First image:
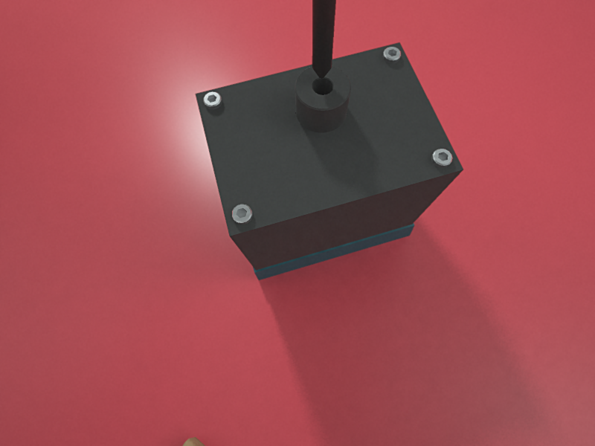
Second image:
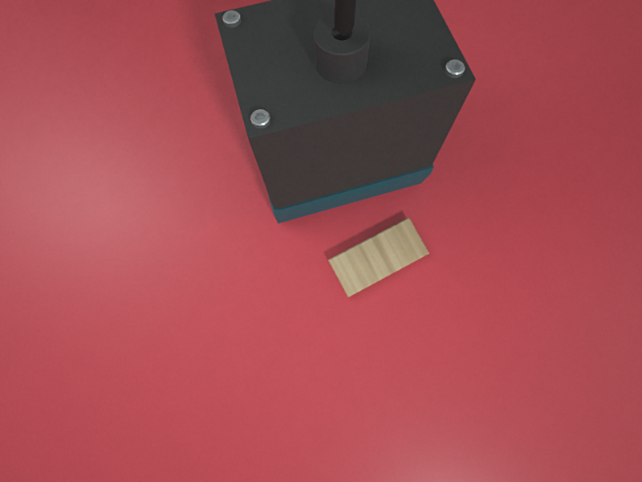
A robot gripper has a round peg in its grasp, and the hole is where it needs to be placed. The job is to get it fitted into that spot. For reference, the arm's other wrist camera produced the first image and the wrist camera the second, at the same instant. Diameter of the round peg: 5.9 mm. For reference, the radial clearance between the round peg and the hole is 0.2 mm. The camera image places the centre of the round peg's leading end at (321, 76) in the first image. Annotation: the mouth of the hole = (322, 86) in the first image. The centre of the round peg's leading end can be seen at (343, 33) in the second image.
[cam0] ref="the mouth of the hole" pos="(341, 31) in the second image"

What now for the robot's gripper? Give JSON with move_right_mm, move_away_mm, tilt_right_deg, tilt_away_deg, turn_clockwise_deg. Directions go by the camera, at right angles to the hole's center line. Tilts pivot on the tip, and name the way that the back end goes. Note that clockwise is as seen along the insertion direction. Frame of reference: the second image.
{"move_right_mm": -0.5, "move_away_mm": 2.3, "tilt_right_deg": -1, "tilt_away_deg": 8, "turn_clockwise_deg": 0}
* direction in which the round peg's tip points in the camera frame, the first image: [0.03, 0.44, 0.90]
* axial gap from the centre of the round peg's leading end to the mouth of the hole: 1.6 mm
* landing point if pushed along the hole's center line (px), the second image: (343, 37)
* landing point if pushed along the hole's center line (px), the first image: (321, 79)
